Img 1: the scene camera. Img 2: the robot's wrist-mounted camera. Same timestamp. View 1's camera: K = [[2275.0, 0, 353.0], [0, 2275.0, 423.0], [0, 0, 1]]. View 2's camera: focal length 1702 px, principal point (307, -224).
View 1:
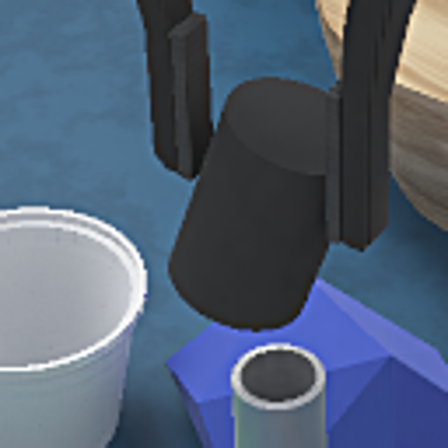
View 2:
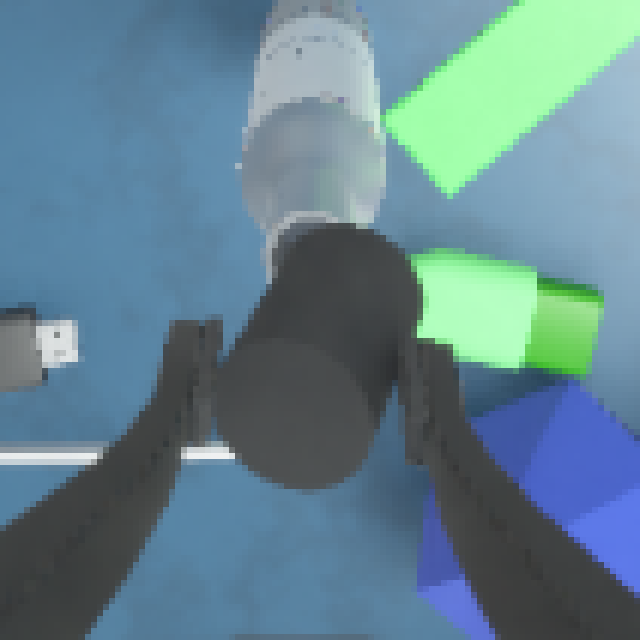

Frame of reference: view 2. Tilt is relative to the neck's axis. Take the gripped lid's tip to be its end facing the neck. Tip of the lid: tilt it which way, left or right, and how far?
16° to the left
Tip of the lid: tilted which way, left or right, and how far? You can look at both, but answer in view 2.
16° to the right
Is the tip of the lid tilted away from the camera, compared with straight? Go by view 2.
No
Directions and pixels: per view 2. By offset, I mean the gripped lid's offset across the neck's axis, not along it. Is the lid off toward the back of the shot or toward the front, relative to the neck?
Toward the front
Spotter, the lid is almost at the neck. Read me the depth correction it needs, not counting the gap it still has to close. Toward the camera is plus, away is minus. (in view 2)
-0.8 mm
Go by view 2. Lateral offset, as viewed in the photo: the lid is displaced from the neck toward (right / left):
Right
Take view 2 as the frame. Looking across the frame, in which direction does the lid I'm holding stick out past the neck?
To the right.
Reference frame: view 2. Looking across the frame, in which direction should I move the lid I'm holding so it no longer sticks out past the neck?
To the left.
